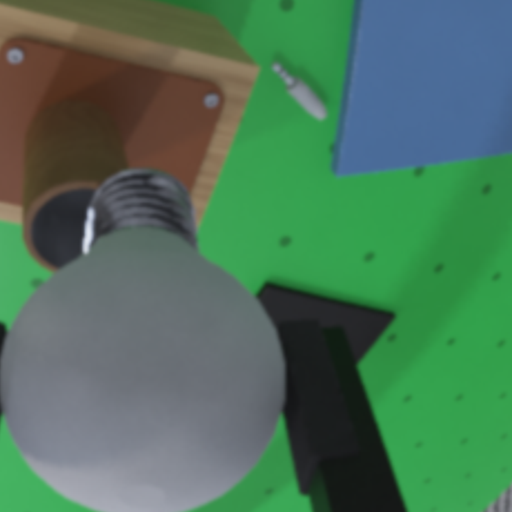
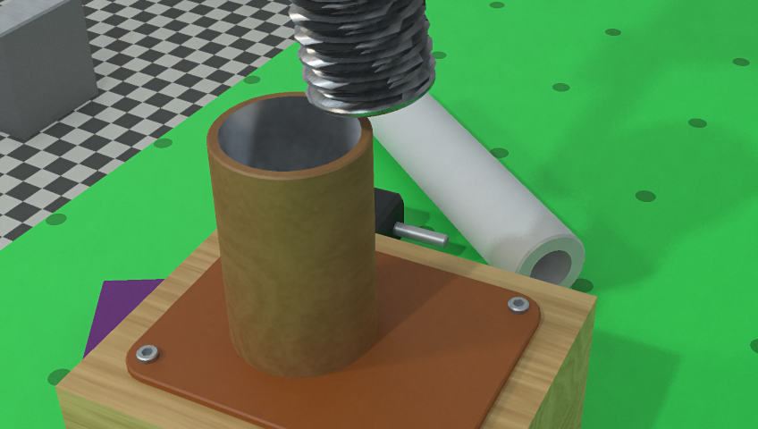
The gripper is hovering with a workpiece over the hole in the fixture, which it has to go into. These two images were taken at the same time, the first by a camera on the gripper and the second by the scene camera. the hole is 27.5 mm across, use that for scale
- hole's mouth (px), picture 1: [83, 232]
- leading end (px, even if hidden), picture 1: [142, 209]
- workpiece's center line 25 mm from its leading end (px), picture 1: [142, 272]
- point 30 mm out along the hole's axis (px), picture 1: [93, 309]
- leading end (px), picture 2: [372, 87]
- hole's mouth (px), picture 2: [289, 131]
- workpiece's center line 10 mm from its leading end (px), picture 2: [363, 40]
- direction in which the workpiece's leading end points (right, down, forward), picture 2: [0.16, 0.82, 0.55]
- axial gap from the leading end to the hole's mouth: 5.5 mm
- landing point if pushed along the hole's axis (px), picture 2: [372, 111]
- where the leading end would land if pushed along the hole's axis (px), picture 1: [138, 197]

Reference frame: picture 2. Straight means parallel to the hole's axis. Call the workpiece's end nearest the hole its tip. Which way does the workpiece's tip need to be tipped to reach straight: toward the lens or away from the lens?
Away from the lens, by 2°.

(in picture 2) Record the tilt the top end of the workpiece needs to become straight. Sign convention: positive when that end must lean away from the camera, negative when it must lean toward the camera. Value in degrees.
-2°

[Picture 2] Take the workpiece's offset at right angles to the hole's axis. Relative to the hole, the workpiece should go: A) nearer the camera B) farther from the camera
A

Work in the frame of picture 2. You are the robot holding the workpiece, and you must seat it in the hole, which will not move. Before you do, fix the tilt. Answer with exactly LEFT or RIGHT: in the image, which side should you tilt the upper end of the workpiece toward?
RIGHT

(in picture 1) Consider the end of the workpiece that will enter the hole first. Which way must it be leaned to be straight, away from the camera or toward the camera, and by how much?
Toward the camera, 2°

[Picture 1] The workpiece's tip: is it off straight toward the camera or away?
Away, by 2°.

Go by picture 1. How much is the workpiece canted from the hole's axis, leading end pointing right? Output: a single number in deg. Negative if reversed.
+9

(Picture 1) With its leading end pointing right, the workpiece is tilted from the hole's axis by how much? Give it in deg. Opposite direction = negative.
+9
